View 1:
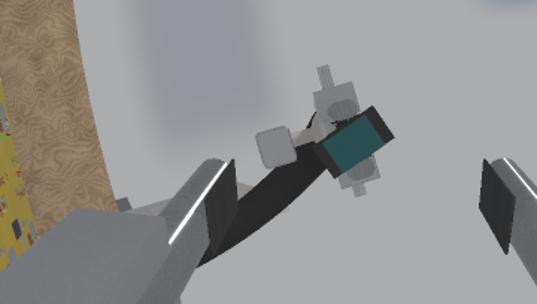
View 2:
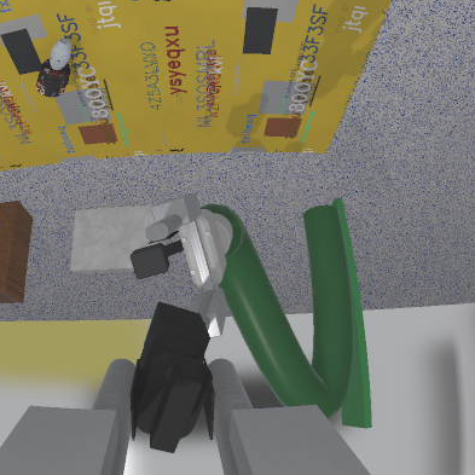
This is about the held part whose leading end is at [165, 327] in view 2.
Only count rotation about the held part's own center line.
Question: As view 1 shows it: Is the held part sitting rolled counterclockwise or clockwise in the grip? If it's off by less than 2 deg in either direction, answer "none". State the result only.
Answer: counterclockwise
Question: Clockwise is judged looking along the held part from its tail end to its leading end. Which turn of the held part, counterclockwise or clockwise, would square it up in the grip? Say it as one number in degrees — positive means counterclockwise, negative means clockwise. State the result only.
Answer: 18
